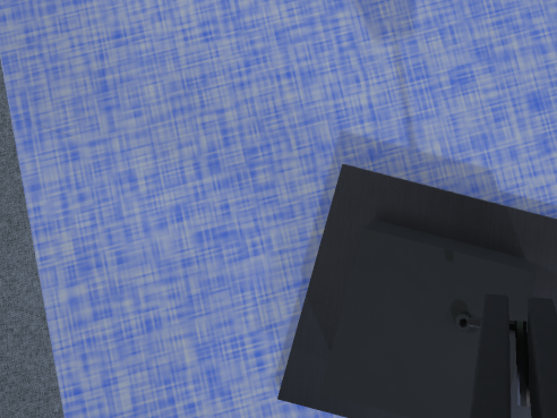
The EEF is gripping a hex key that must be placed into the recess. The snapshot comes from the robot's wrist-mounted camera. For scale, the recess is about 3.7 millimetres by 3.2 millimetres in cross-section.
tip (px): [471, 322]
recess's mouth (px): [463, 323]
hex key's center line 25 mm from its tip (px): [490, 324]
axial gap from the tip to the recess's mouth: 12.2 mm
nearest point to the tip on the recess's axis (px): [465, 333]
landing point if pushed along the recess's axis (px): [469, 312]
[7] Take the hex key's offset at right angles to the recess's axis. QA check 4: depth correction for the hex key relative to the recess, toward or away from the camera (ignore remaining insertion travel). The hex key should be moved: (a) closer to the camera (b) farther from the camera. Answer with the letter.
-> b
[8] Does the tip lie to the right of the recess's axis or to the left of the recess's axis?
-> right
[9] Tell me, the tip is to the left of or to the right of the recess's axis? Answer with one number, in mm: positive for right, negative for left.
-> +3.2
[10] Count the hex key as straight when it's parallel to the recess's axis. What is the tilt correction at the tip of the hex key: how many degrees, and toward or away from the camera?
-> 15° toward the camera
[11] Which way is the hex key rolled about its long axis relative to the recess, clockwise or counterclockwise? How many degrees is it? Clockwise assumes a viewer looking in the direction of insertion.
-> Unclear from this view: probably between 7° clockwise and 25° counterclockwise. A closer look or another angle would help.
